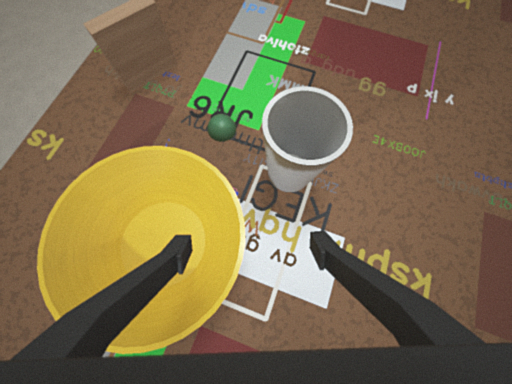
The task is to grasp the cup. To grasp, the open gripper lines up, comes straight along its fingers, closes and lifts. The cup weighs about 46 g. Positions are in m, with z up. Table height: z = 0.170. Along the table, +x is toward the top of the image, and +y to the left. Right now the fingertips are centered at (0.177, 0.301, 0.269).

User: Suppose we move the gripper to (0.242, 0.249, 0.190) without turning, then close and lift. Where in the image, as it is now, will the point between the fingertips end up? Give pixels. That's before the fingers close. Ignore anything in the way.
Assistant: (309, 180)

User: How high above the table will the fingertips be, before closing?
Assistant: 0.020 m

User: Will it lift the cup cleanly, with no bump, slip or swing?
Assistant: No
